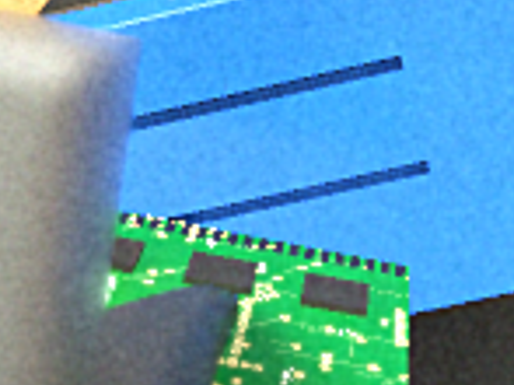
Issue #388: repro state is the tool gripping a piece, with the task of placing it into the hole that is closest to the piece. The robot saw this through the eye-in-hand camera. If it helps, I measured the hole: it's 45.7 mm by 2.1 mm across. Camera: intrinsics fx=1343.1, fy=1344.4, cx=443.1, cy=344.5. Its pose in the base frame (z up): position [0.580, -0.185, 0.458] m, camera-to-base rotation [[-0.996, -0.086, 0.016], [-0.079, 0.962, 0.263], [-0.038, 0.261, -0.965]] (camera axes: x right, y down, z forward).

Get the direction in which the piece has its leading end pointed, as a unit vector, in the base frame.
[0.07, -0.22, -0.97]
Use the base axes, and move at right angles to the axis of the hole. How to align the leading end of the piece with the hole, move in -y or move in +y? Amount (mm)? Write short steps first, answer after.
Move right ≈ 3.7 mm, along [-0.98, 0.18, -0.13]
Move away from the camera ≈ 2.8 mm, along [0.21, 0.95, -0.23]
y: 3.7 × 0.18 + 2.8 × 0.95 = 3.3 mm
So: +y, 3.3 mm
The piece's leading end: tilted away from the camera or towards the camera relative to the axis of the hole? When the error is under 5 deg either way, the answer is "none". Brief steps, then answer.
Leading end at [238, 238]
10 mm back along its center line: [229, 270]
If it were straight, that would be at [230, 273]
The difference has a component of 2.4 px towards the camera
At about 7.12 px/mm, that's 2.4 / 7.12 = 0.3 mm
Its rear end leans asin(0.3 / 10) = 2° that way, so its leading end points away from the camera
So: none
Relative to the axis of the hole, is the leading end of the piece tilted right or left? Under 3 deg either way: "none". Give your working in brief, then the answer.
Leading end at [238, 238]
10 mm back along its center line: [229, 270]
If it were straight, that would be at [230, 273]
The difference has a component of 1.6 px left
At about 8.17 px/mm, that's 1.6 / 8.17 = 0.2 mm
Its rear end leans asin(0.2 / 10) = 1° that way, so its leading end points right
So: none
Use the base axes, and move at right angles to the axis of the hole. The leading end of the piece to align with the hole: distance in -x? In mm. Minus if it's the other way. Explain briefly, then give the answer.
Move right ≈ 3.7 mm, along [-0.98, 0.18, -0.13]
Move away from the camera ≈ 2.8 mm, along [0.21, 0.95, -0.23]
x: 3.7 × -0.98 + 2.8 × 0.21 = -3.0 mm
So: 3.0
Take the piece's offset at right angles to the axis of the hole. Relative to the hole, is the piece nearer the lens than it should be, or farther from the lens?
Nearer
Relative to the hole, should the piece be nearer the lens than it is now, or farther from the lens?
Farther
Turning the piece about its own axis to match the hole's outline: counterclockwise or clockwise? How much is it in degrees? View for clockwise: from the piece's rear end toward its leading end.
counterclockwise, 25 deg
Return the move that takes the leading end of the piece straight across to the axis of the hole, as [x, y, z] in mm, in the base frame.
[-3.0, 3.3, -1.1]
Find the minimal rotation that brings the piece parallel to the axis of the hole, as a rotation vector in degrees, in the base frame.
[-2, -1, 0]
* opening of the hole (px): [275, 200]
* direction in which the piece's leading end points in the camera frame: [-0.01, -0.47, 0.88]
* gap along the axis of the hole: 20.1 mm
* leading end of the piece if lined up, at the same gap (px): [261, 263]
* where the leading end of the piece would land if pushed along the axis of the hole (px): [254, 177]
